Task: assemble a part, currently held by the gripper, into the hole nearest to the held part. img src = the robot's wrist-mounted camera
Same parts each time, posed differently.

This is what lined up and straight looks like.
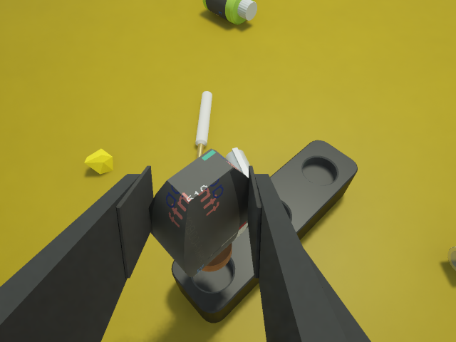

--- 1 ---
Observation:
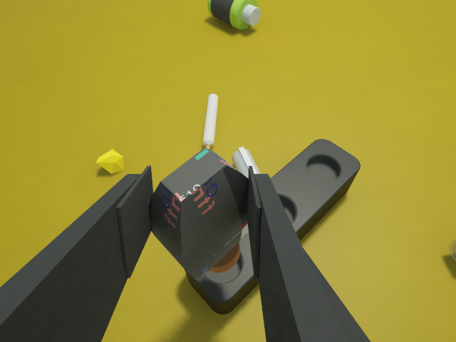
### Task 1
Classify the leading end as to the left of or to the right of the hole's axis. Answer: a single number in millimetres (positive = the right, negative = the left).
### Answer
-0.8

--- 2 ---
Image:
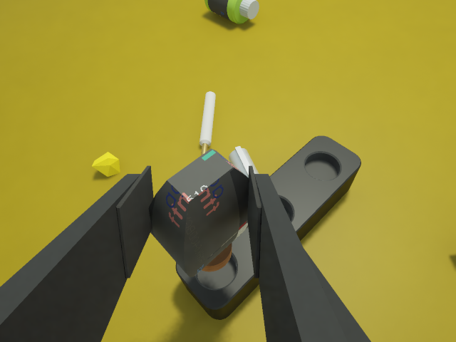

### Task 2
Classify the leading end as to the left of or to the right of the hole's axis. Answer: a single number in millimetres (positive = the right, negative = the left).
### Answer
-0.7

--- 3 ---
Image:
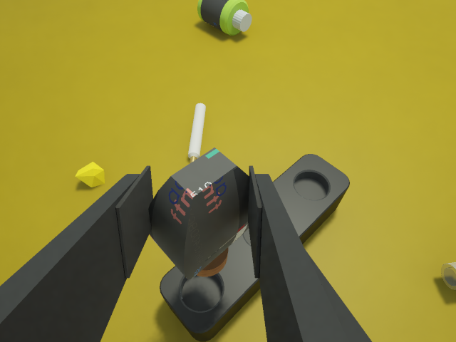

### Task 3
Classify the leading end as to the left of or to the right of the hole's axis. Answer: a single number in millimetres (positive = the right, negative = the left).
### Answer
4.9

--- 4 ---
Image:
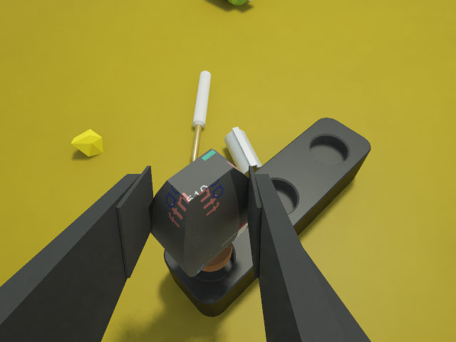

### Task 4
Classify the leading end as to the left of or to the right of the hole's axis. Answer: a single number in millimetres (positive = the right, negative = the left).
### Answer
0.3

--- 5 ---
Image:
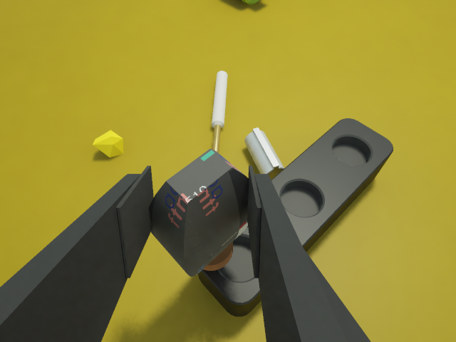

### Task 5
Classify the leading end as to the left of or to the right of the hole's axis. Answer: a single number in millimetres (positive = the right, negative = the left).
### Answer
-13.1

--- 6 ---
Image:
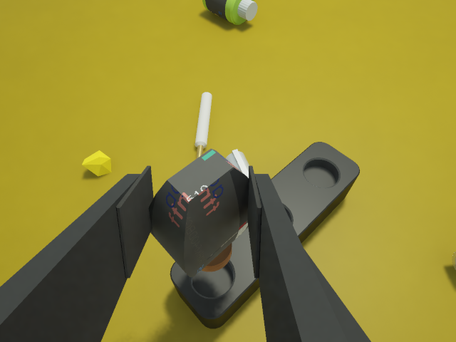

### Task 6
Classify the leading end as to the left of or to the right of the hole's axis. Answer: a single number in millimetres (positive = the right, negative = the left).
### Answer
0.5

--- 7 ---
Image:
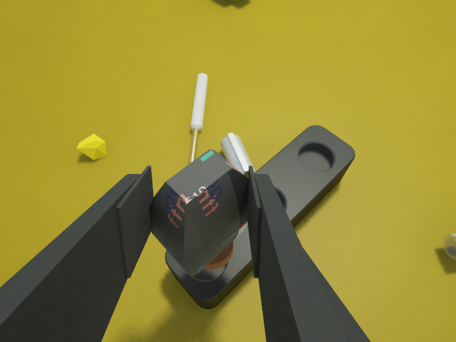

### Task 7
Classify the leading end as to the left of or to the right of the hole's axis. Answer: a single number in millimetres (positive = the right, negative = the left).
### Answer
3.7
